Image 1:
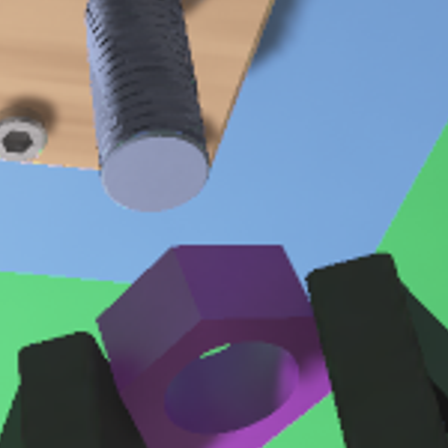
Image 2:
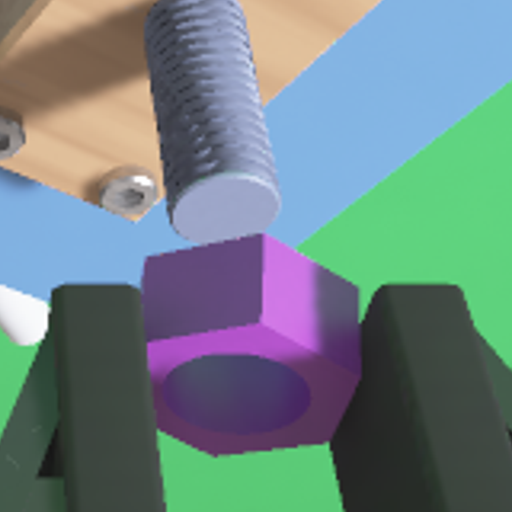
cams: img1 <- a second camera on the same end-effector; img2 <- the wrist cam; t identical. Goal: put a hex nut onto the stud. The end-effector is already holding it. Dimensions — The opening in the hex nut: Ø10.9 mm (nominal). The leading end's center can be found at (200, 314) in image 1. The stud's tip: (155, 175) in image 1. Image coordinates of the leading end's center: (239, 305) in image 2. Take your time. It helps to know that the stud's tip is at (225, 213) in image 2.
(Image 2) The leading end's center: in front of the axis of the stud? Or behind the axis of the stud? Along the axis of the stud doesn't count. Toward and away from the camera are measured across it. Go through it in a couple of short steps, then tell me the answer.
Image 2: leading end at (239, 305), stud at (225, 213)
Image 1: leading end at (200, 314), stud at (155, 175)
Let g be the gap along the axis, d the offset away from image 2's camera, and s the offset to the right in image 2
s ≈ 0.0 mm
In image 2 it looks 7.3 mm out along the axis: 0.77 g + 0.64 d = 7.3
In image 1 it looks 12.0 mm out along the axis: 0.69 g - 0.65 d + 0.33 s = 12.0
Solving: g = 13.2 mm, d = -4.5 mm
Answer: in front
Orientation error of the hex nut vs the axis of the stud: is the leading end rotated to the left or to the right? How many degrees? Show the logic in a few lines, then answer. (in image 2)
Leading end at (239, 305)
10 mm back along its center line: (234, 412)
If it were straight, that would be at (258, 413)
The difference has a component of 22.9 px to the left
At about 13.85 px/mm, that's 22.9 / 13.85 = 1.7 mm
Its tail end leans asin(1.7 / 10) = 10° that way, so its leading end points to the right
Answer: right, 10°
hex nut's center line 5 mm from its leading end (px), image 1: (218, 357)
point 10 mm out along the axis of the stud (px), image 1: (167, 257)
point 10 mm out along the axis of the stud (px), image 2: (240, 305)
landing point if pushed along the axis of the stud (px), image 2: (219, 179)
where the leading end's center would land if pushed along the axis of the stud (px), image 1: (183, 204)
